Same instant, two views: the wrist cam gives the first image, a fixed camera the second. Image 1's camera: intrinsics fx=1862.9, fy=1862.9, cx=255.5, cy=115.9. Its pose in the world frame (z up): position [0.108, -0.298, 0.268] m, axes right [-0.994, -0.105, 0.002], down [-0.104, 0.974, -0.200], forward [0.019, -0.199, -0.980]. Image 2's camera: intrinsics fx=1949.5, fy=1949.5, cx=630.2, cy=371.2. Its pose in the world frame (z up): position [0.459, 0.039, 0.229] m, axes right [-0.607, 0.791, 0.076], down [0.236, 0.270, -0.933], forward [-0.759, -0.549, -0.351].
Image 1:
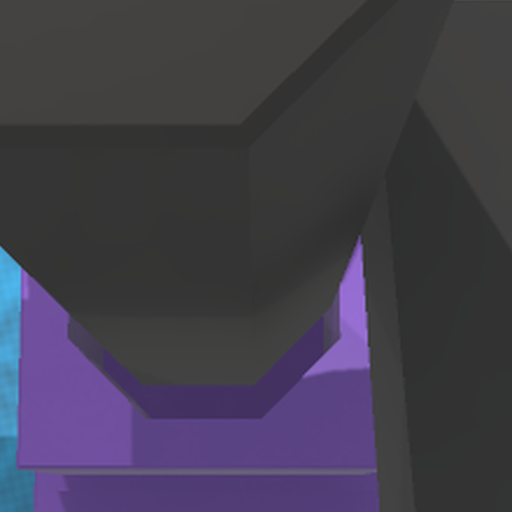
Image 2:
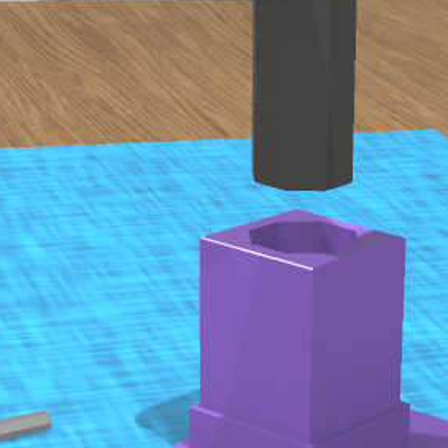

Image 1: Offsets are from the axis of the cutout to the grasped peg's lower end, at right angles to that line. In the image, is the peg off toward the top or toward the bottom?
Top
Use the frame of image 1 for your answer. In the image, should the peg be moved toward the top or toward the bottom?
Bottom
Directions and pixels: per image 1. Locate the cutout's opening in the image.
(204, 282)
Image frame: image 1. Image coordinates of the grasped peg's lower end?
(199, 252)
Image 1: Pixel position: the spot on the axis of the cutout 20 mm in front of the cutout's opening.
(199, 257)
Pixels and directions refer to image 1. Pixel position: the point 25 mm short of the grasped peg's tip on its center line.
(189, 213)
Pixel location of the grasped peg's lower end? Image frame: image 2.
(301, 178)
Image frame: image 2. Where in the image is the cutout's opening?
(304, 237)
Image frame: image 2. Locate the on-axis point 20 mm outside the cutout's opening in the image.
(305, 163)
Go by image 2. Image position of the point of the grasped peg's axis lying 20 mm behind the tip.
(303, 102)
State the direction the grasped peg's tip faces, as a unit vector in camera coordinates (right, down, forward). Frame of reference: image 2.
[-0.07, 0.93, 0.35]
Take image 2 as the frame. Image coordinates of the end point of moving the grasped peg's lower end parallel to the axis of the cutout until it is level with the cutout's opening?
(300, 236)
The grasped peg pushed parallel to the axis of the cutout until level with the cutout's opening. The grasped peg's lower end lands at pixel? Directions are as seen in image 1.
(203, 272)
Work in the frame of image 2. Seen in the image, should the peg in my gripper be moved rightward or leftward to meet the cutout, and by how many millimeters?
Rightward, 0.9 mm
